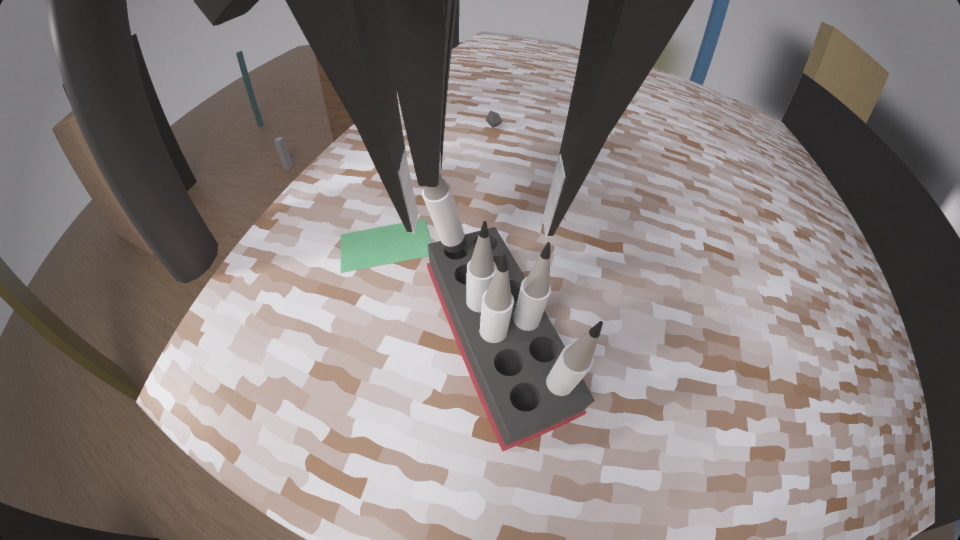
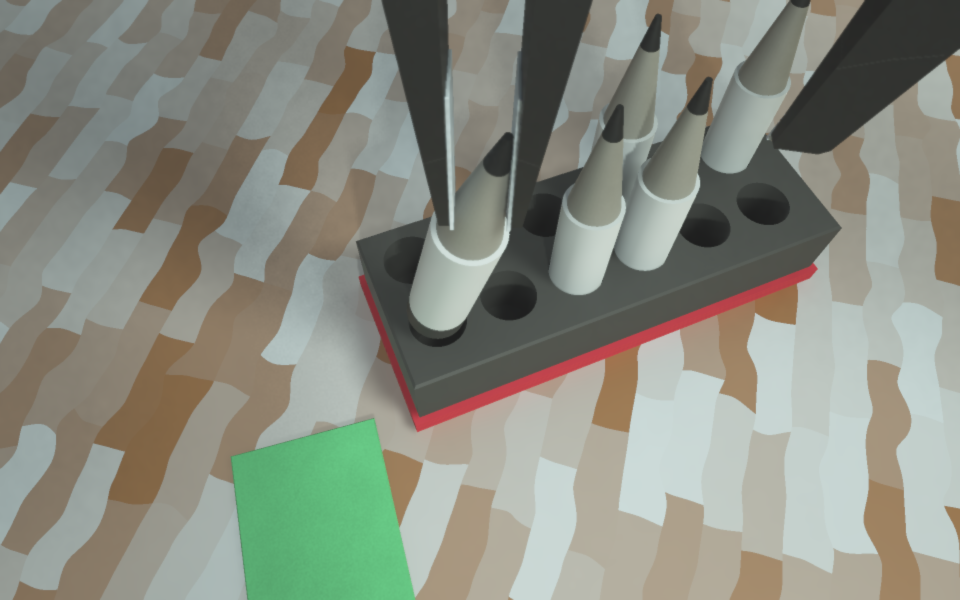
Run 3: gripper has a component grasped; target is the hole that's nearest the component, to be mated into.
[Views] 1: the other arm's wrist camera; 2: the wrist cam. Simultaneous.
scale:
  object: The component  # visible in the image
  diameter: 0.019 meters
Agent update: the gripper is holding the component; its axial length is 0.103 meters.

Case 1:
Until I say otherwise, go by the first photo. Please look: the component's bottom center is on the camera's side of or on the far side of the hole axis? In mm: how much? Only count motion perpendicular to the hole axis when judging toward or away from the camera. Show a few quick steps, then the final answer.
The first photo: bottom at (454, 243), hole at (456, 250)
The second photo: bottom at (435, 311), hole at (437, 320)
Let g be the gap along the axis, d the offset away from the first photo's camera, and s the offset to the right in the first photo
s ≈ -0.9 mm
In the first photo it looks 5.8 mm out along the axis: 0.66 g + 0.75 d = 5.8
In the second photo it looks -0.3 mm across the axis (right is positive): -1.0 d + 0.02 s = -0.3
Solving: g = 8.5 mm, d = 0.3 mm
Answer: 0.3 mm to the far side
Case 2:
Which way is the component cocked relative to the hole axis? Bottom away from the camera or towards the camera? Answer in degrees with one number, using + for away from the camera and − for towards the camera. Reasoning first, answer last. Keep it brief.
Bottom at (454, 243)
50 mm back along its center line: (440, 203)
If it were straight, that would be at (453, 193)
The difference has a component of 7.5 px towards the camera
At about 0.93 px/mm, that's 7.5 / 0.93 = 8.1 mm
Its back end leans asin(8.1 / 50) = 9° that way, so its bottom points away from the camera
Answer: 9
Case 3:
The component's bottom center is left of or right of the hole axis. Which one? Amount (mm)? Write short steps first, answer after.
Bottom at (454, 243), hole at (456, 250)
Gap along the axis ≈ 8.3 mm
Pushed straight in, it lands at (454, 250)
Its miss has a component of 1.1 px left
Scale that way ≈ 1.24 px/mm
Offset = 1.1 / 1.24 = 0.9 mm
Answer: 0.9 mm left
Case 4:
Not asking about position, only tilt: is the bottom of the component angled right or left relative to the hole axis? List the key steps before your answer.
Bottom at (454, 243)
50 mm back along its center line: (440, 203)
If it were straight, that would be at (453, 193)
The difference has a component of 13.0 px left
At about 1.47 px/mm, that's 13.0 / 1.47 = 8.8 mm
Its back end leans asin(8.8 / 50) = 10° that way, so its bottom points right
Answer: right
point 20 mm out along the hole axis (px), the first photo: (455, 233)
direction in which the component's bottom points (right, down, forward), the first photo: [0.13, 0.47, 0.87]
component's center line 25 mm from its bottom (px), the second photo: (447, 284)
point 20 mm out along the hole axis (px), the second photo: (435, 290)
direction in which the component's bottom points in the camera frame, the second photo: [-0.19, 0.33, 0.93]
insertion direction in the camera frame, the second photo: [-0.02, 0.48, 0.88]
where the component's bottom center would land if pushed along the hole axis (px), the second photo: (436, 323)
